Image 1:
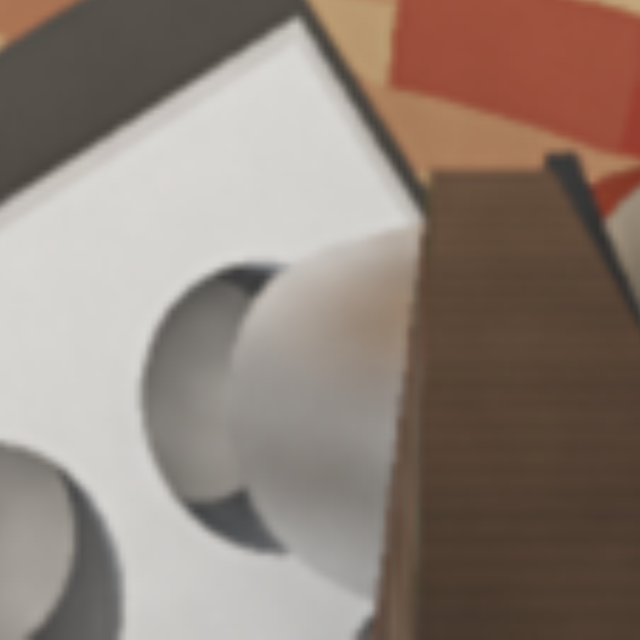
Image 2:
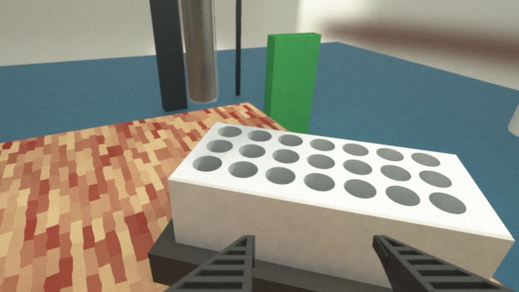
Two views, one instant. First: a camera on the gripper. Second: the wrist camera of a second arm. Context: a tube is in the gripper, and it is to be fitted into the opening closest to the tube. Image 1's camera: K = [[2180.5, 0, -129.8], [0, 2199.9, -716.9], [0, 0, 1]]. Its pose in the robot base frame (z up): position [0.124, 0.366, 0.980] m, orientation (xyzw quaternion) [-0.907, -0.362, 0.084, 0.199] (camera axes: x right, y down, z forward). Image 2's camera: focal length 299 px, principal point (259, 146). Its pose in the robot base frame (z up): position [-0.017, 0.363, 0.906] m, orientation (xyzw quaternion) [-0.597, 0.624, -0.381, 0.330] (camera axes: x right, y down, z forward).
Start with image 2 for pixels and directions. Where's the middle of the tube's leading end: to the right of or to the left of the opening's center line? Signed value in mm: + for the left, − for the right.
0.4
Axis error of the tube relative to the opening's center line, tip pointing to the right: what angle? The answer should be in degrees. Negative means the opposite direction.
1
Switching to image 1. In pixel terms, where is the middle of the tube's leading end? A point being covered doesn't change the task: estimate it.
(382, 414)
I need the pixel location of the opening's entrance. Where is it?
(270, 404)
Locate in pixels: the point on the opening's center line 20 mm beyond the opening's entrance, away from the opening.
(318, 416)
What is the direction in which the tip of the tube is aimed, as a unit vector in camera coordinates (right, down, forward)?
[0.00, 0.44, 0.90]
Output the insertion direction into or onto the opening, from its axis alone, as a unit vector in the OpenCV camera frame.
[0.01, 0.42, 0.91]
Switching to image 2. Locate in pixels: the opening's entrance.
(207, 163)
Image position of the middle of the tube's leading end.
(203, 98)
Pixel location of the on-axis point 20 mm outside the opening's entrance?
(206, 136)
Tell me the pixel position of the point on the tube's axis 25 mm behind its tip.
(200, 54)
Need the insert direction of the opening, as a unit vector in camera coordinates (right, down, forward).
[-0.04, 0.87, 0.49]
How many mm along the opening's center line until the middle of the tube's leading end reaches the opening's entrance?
45.1 mm
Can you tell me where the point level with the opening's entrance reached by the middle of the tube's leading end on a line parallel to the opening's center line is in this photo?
(206, 164)
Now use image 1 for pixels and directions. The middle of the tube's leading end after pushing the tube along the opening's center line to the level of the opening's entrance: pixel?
(258, 387)
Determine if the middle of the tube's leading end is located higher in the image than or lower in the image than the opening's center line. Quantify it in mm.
1.1 mm higher
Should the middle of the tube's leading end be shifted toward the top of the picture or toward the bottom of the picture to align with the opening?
Down
